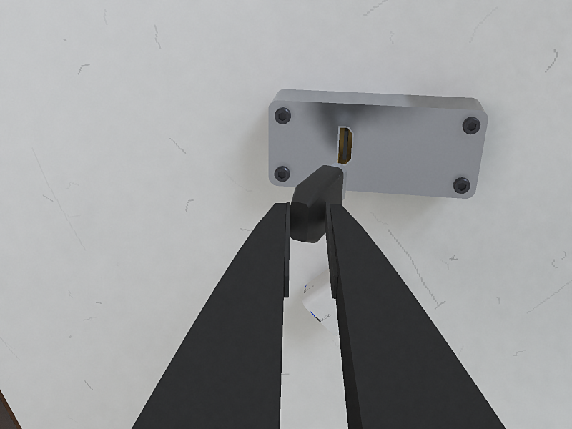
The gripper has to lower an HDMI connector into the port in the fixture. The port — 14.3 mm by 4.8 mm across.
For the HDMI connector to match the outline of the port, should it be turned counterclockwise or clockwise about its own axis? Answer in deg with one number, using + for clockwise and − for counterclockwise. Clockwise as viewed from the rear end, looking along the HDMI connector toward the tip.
0

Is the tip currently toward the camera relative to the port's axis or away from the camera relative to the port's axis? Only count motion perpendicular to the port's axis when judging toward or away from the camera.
away
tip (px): (340, 183)
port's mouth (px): (345, 146)
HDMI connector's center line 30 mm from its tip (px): (305, 216)
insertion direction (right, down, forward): [0.14, -0.44, 0.89]
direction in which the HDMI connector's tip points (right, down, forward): [0.42, -0.37, 0.83]
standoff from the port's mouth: 24 mm
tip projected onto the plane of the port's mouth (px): (343, 158)
